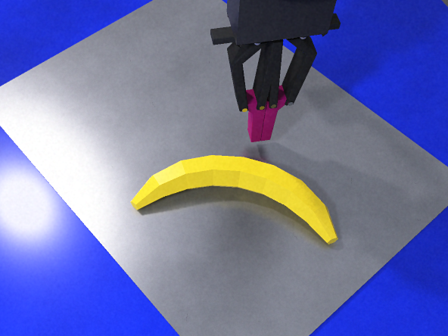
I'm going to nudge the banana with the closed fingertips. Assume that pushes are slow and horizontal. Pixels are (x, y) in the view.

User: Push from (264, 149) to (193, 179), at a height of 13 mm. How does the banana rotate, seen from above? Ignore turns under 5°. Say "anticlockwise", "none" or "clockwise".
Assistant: anticlockwise
